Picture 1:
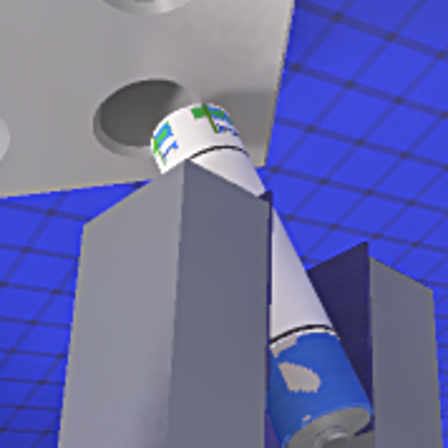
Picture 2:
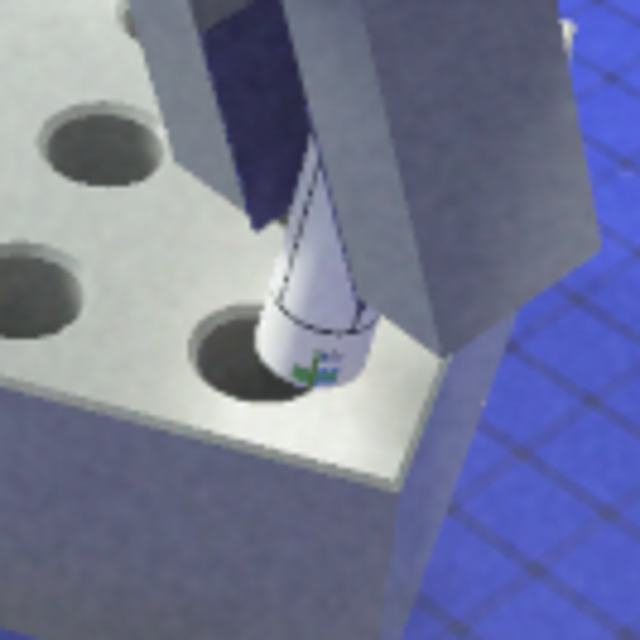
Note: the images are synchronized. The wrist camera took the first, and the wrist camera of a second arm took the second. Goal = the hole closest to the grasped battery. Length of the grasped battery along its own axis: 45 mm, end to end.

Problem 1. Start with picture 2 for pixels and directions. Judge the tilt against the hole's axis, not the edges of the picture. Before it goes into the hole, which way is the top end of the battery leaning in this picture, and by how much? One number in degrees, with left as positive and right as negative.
-7°

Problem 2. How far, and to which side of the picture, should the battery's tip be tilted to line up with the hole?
7° to the right

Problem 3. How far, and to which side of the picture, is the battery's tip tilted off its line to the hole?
7° to the left

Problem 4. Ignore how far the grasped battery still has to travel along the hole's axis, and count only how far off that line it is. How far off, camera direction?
2 mm too close to the camera.

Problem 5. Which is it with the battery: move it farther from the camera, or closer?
Move it farther from the camera, 2 mm.

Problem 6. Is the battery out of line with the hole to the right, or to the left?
right

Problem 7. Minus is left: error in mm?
5 mm

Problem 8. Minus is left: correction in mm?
-5 mm
